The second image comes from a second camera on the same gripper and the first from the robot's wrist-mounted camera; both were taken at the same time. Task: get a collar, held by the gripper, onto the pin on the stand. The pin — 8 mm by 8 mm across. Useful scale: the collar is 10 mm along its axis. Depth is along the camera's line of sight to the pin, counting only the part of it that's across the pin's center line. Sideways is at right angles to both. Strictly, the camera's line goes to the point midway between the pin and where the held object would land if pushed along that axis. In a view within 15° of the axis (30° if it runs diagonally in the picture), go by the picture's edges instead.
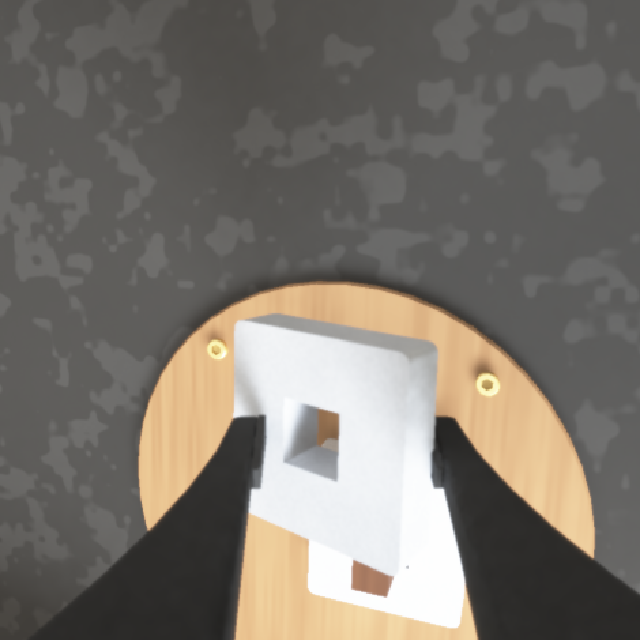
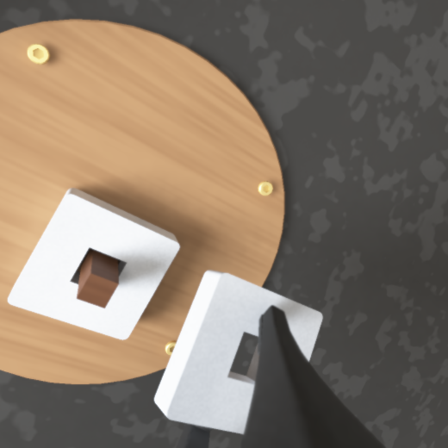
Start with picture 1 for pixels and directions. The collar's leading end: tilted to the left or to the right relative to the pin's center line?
right

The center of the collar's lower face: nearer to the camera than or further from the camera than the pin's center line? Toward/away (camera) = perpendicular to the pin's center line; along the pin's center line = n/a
nearer

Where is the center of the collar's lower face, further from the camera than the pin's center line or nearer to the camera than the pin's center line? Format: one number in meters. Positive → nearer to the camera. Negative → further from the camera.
0.0354

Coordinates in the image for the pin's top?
[369, 577]

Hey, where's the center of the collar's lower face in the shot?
[344, 422]

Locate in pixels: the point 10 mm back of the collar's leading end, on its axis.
[310, 438]

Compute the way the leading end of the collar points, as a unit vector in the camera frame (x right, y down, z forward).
[0.61, -0.09, 0.79]

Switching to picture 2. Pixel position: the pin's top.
[97, 291]

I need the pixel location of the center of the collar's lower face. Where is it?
[236, 350]

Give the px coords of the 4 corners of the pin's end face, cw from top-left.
[90, 273], [119, 284], [104, 308], [76, 298]

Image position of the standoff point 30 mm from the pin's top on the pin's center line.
[94, 351]

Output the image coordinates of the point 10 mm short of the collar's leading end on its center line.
[253, 359]

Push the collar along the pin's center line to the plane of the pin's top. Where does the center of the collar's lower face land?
[224, 327]

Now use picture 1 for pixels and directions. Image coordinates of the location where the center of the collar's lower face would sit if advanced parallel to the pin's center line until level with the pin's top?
[362, 398]

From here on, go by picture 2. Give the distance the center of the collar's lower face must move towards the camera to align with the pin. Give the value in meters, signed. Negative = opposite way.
0.0243
